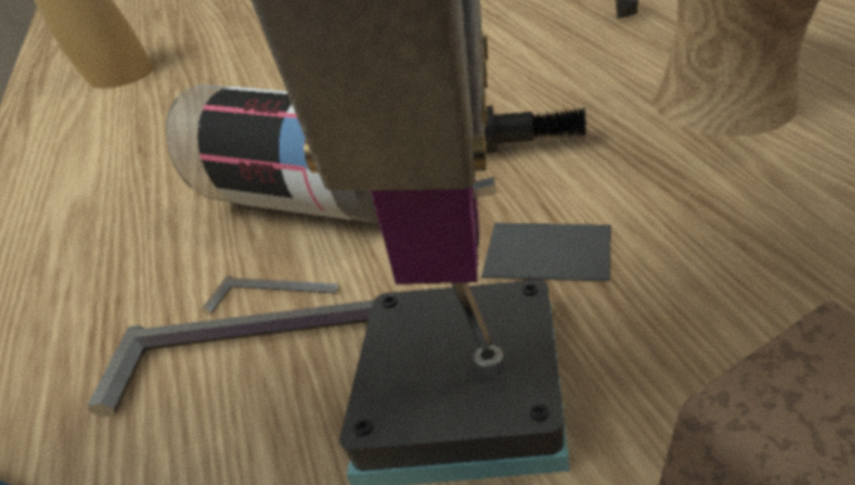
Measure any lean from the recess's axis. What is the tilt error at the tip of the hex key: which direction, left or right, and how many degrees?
Right, 9°

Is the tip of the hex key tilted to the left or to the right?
The tip is tilted to the right.

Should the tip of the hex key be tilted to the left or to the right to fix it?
The tip should be tilted to the left.
